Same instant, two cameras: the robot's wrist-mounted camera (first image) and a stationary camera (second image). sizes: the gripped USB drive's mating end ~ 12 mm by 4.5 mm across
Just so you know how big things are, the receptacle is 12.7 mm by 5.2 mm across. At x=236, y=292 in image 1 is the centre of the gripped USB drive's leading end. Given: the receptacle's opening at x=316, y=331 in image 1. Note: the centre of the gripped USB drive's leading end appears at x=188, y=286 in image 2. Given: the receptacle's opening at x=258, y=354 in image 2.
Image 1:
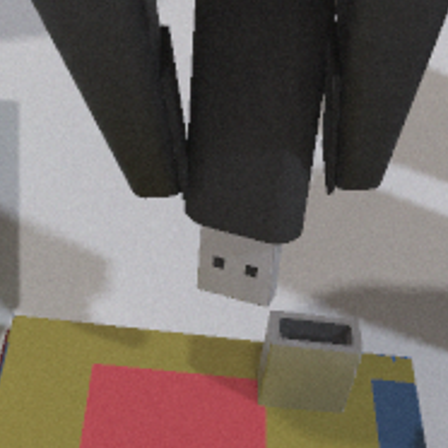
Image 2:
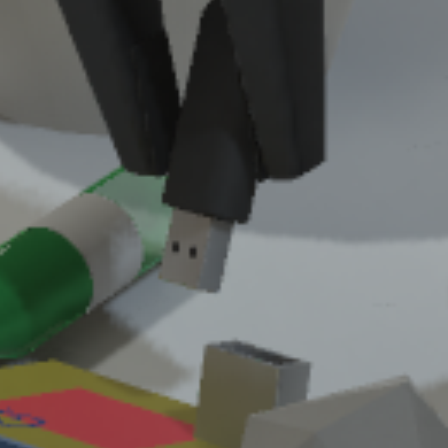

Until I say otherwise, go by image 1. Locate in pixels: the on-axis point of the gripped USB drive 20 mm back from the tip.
x=248, y=172

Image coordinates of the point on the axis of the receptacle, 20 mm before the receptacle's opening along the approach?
x=341, y=237

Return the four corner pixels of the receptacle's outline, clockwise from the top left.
x=279, y=317, x=350, y=325, x=353, y=346, x=280, y=338

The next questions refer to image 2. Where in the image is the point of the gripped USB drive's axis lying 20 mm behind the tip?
x=214, y=165

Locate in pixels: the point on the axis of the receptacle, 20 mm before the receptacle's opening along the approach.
x=273, y=233

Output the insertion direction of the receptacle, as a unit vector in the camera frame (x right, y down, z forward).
[-0.15, 0.95, 0.29]

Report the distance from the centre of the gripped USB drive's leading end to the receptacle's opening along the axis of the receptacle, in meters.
0.0078 m

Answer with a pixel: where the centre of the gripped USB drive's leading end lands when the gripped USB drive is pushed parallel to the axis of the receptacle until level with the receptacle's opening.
x=182, y=333

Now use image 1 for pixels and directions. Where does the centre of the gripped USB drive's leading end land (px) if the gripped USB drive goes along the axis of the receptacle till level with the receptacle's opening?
x=230, y=328

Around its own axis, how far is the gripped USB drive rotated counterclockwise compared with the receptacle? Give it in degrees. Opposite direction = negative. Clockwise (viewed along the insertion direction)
-19

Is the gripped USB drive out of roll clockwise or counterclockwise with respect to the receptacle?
clockwise

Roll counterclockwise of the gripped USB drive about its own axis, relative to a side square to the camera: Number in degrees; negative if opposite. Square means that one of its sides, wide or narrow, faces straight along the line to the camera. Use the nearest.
-16

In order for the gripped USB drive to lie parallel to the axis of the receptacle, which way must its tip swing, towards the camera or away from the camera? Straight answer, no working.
away

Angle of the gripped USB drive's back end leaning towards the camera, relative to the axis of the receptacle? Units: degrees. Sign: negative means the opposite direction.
-10

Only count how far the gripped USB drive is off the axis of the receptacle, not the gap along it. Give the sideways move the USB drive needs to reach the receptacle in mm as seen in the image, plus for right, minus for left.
+14.3 mm

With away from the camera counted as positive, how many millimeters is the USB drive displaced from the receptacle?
-3.8 mm

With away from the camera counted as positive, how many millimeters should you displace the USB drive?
3.8 mm

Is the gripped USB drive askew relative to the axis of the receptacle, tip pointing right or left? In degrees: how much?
right, 3°

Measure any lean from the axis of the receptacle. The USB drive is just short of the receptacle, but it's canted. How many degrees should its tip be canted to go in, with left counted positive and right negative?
+3°

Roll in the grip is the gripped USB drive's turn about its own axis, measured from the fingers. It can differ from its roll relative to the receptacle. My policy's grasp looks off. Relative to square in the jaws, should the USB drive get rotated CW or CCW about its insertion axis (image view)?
CCW

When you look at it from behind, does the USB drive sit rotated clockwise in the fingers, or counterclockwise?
clockwise
